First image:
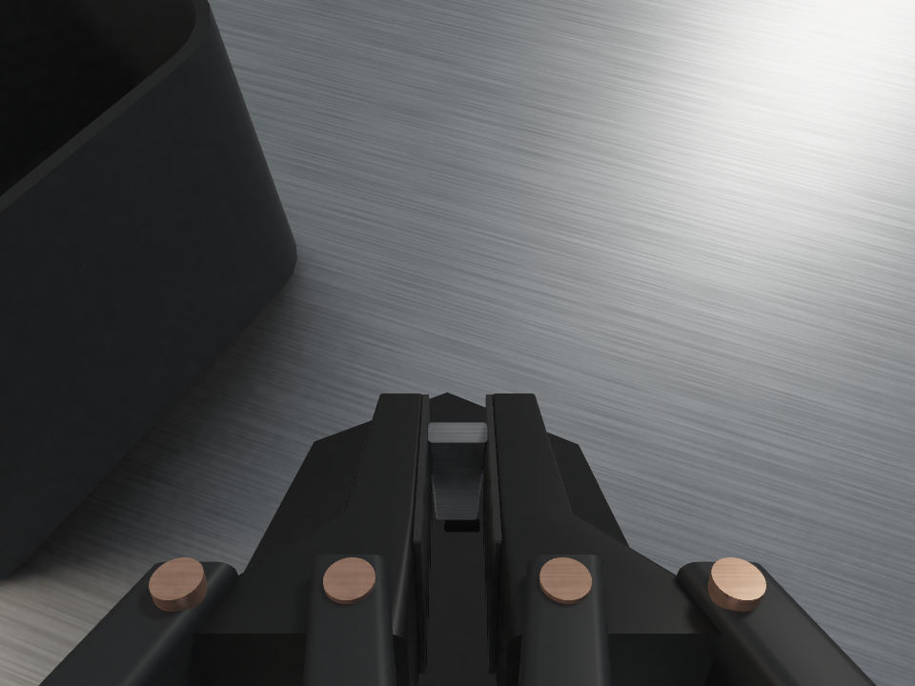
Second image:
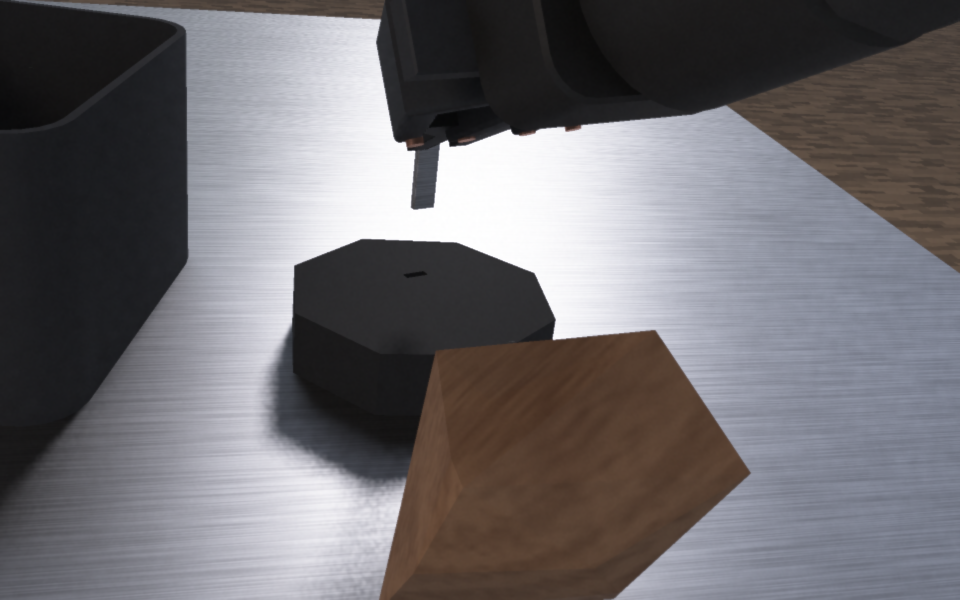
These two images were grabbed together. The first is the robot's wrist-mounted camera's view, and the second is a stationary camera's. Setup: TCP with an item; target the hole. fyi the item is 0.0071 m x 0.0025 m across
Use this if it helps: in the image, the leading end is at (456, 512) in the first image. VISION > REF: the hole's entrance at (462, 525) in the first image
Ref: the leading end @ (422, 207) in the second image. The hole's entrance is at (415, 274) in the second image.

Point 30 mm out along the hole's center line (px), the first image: (463, 488)
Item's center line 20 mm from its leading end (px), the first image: (456, 481)
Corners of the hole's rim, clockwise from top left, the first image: (444, 518), (480, 518), (480, 532), (444, 531)
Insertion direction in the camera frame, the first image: [0.00, 0.44, 0.90]
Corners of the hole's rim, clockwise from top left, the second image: (402, 274), (423, 270), (428, 274), (406, 278)
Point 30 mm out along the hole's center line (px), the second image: (423, 182)
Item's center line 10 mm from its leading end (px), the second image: (425, 175)
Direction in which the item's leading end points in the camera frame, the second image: [-0.11, 0.89, 0.44]
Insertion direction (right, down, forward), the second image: [-0.11, 0.89, 0.44]
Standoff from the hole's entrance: 23.2 mm
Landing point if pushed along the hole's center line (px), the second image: (415, 278)
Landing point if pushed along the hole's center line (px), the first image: (456, 537)

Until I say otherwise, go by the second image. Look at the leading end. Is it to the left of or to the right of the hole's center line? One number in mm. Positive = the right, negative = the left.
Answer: 0.2

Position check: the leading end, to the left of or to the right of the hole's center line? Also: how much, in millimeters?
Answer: 0.2 mm right

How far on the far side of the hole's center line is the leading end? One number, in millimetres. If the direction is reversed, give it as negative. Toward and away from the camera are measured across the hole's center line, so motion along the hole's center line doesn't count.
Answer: -2.7

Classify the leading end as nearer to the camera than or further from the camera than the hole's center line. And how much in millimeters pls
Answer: 2.7 mm nearer

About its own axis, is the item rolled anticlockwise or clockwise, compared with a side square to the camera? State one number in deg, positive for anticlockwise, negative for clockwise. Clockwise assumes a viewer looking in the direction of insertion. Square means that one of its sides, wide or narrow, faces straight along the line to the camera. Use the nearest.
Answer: 31

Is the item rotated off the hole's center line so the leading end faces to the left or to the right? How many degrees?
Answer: 0°

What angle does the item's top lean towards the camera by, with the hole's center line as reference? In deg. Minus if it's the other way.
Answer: -1

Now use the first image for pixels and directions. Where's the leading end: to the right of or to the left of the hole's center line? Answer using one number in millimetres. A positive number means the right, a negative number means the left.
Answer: -1.2

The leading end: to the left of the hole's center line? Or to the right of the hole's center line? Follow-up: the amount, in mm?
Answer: 1.2 mm left
